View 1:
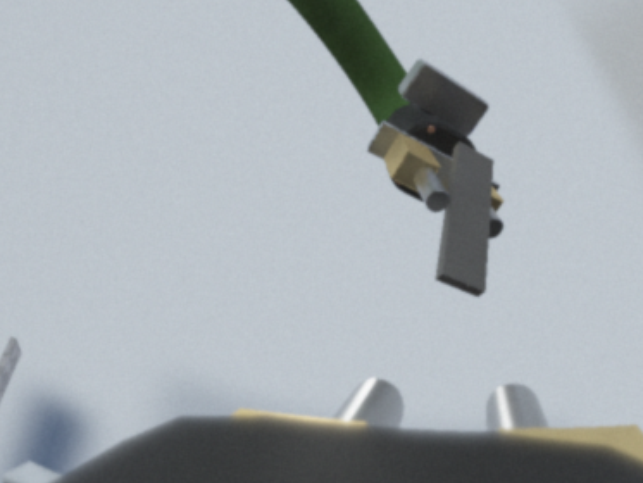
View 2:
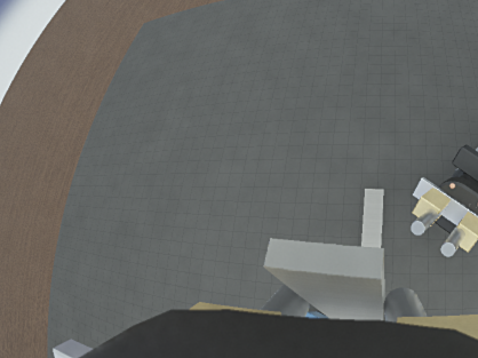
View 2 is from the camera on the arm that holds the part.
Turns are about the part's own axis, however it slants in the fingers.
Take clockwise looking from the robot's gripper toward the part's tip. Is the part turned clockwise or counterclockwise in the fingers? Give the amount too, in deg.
clockwise, 5°

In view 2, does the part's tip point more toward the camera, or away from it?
away

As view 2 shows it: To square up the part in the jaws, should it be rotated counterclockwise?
yes
